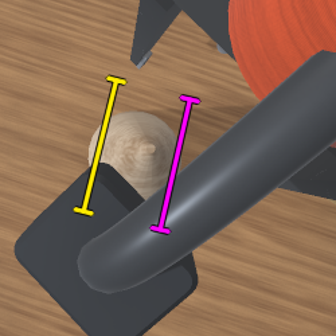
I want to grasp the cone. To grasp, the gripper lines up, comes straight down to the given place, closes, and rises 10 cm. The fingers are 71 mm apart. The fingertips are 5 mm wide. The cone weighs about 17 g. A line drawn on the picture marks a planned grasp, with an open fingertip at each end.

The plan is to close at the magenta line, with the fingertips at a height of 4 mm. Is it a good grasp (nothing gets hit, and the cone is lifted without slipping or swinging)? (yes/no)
no
